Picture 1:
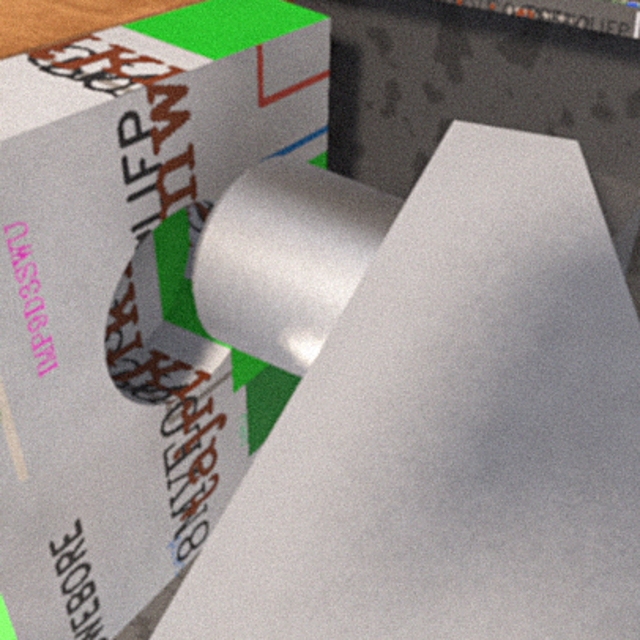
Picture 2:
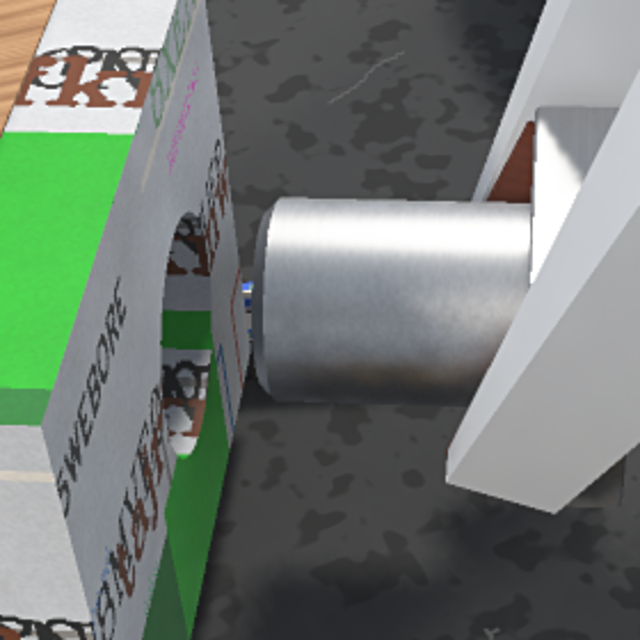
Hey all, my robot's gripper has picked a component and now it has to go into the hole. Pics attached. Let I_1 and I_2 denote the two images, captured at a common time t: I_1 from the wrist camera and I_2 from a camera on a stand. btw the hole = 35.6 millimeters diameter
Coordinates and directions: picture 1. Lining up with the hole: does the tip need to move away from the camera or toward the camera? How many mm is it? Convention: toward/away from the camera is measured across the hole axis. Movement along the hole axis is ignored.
Away, 5.5 mm
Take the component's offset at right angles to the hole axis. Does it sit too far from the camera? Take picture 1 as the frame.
No.
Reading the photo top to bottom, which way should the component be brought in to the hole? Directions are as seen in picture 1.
Toward the bottom
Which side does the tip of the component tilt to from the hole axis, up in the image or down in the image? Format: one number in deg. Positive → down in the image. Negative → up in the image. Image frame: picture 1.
0
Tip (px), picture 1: x=251, y=247
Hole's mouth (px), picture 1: x=189, y=304
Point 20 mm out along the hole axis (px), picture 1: x=295, y=349
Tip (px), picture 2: x=266, y=299
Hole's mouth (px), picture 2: x=188, y=335
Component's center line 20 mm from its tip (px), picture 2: x=398, y=303
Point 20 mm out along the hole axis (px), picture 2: x=325, y=339
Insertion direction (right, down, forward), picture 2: [-0.99, -0.03, 0.10]
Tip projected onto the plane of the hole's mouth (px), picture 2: x=205, y=297
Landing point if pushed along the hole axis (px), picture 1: x=201, y=226
